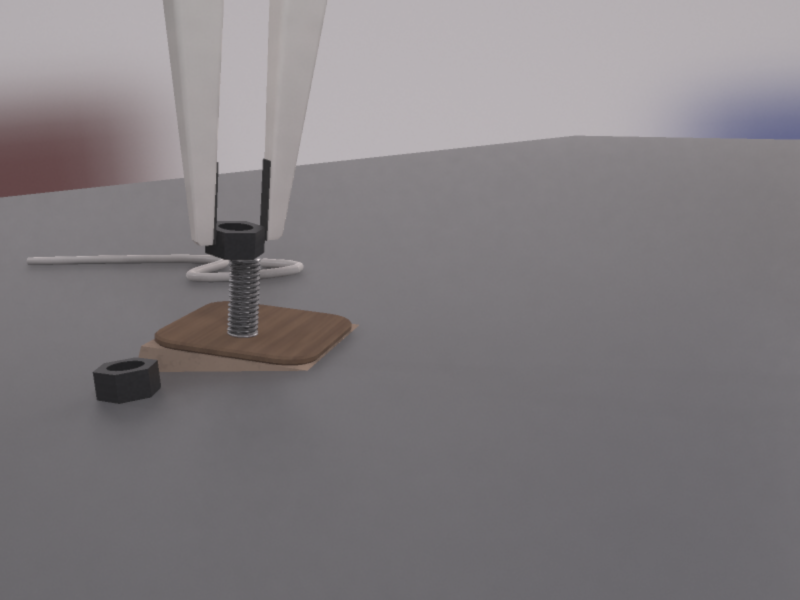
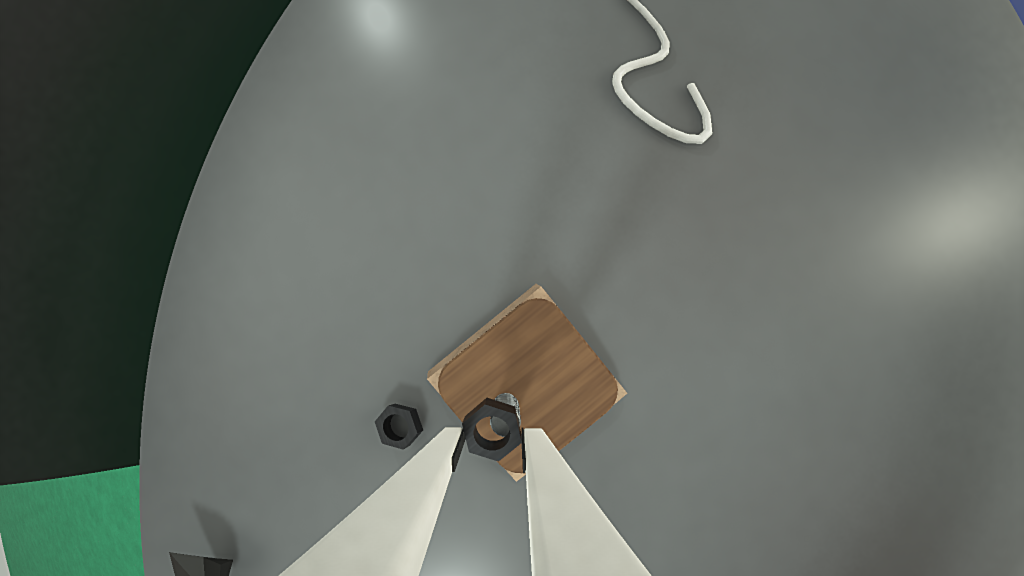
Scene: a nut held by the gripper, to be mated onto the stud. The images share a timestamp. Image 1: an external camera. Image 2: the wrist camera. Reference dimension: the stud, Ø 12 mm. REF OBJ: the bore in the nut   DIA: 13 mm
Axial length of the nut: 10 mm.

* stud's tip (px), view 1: (245, 257)
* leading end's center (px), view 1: (234, 253)
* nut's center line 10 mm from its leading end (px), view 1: (235, 227)
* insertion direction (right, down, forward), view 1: [-0.07, 0.97, 0.24]
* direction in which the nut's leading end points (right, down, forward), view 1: [-0.08, 0.95, 0.28]
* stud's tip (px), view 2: (505, 422)
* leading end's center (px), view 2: (493, 424)
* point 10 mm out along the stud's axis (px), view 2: (505, 430)
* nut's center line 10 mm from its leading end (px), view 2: (491, 433)
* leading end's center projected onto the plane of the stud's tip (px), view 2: (493, 423)
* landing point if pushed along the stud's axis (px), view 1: (234, 258)

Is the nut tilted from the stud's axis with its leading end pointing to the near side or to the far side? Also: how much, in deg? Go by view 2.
3 deg to the near side

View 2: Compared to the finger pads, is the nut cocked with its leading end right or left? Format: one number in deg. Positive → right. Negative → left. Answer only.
0

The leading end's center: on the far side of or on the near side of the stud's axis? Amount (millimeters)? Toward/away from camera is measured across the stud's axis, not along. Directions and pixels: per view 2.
0.5 mm to the far side

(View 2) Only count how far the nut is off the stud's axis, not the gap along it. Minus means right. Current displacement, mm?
4.6 mm

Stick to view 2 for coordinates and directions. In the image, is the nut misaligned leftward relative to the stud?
Yes
